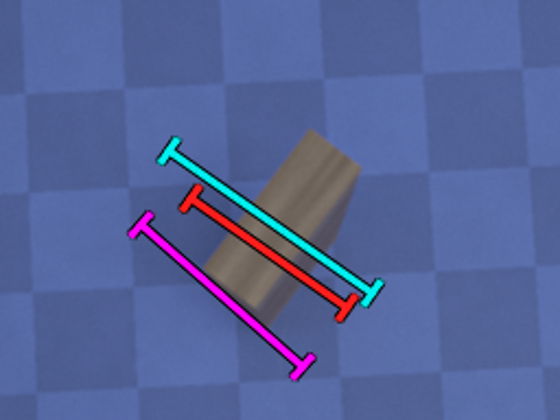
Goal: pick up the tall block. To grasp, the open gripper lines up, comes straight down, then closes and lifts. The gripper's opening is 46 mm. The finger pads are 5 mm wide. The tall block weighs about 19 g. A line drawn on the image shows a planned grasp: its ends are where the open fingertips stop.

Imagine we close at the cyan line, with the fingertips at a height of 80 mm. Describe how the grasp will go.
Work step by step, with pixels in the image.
Open fingertips: [169, 150] and [372, 293]
Way in: clear.
Between the pads: nothing. They close 4 mm short of it.
Answer: The fingers miss it, and close on air.
